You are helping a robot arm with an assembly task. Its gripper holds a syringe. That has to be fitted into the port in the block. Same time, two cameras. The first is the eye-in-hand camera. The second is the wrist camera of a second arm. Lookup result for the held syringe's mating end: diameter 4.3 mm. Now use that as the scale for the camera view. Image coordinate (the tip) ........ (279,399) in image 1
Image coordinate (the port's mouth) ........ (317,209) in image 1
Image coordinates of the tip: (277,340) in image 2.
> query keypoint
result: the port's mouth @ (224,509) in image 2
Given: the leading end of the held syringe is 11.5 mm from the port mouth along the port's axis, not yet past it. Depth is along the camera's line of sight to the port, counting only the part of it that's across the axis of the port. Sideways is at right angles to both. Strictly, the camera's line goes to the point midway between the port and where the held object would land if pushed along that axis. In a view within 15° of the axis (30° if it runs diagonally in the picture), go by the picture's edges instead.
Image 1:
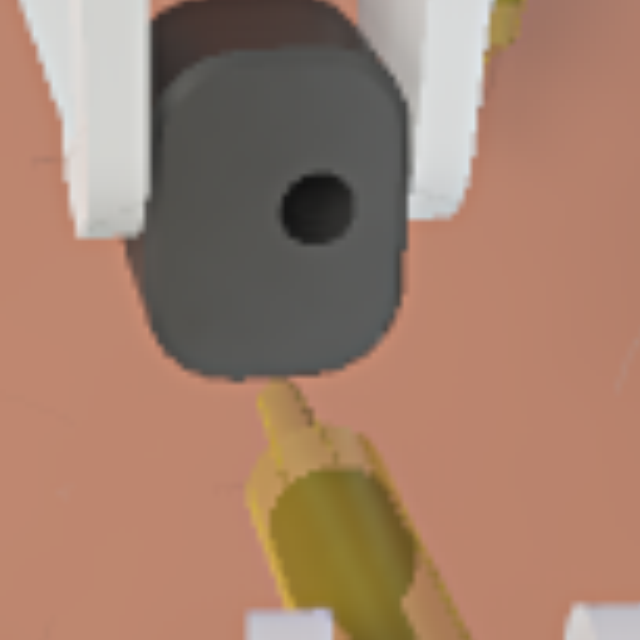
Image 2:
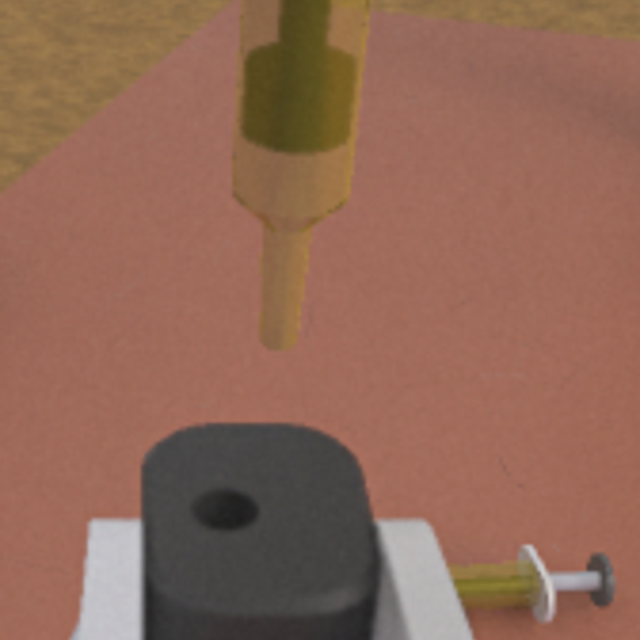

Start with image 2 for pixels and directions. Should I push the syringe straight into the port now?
Not yet. Move the syringe 4 mm left and 11 mm towards the camera. Then guide it straight in.
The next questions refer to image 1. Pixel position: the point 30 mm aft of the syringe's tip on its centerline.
(361,590)
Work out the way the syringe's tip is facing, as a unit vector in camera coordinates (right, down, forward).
[-0.14, -0.45, 0.88]
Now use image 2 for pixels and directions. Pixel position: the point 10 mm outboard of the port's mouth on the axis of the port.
(228,418)
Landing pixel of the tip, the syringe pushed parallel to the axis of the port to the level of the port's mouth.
(271,442)
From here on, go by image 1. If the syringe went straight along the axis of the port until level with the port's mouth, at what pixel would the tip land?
(253,336)
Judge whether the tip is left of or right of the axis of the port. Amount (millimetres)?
left, 9 mm
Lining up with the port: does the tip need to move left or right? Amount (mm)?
right, 9 mm
